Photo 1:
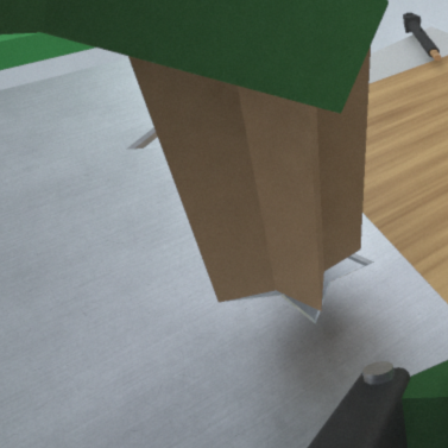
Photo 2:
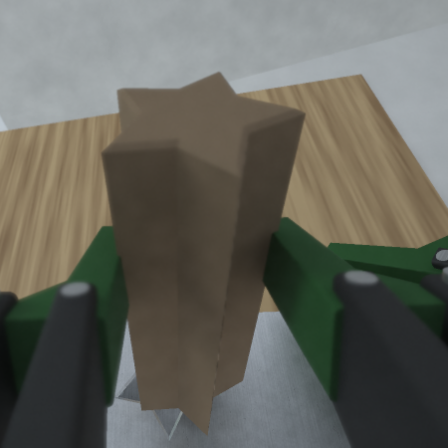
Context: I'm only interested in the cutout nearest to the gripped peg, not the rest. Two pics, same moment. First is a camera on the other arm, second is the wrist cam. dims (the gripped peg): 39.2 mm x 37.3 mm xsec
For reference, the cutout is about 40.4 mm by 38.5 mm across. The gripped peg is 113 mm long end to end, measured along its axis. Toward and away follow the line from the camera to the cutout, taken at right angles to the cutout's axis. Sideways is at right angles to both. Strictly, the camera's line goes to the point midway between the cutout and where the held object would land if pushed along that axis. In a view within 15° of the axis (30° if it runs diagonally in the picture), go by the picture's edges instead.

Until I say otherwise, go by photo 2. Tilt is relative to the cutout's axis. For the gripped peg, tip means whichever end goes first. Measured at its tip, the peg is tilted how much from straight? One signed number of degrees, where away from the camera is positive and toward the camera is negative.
-8.8°
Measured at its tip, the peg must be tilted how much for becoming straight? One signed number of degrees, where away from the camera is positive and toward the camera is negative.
+8.8°
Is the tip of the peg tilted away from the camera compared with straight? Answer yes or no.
no
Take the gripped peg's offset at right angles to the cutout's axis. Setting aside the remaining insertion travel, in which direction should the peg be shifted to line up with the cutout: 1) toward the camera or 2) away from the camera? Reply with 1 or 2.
2
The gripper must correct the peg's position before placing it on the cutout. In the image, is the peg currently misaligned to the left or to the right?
To the right
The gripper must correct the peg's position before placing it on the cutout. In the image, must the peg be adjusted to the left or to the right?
To the left
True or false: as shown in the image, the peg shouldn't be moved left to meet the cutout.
False
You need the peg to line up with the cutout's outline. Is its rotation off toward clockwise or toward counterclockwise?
It's off toward counterclockwise.
